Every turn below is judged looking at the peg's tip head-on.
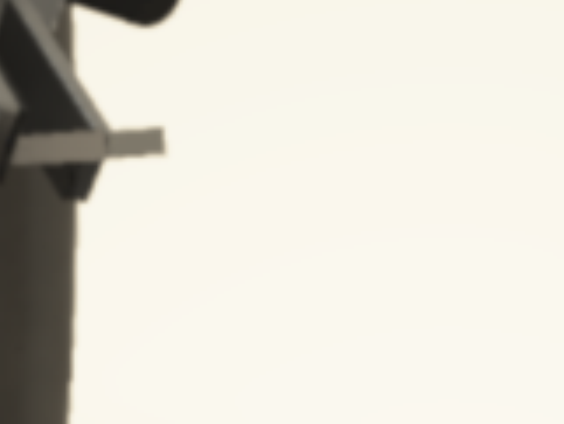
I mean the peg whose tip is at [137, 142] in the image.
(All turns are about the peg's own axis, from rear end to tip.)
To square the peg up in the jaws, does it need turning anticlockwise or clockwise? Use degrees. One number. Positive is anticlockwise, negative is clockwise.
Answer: -16.8
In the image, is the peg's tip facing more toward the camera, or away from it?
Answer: Toward
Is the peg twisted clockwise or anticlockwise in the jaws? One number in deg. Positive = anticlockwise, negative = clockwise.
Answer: 16.8
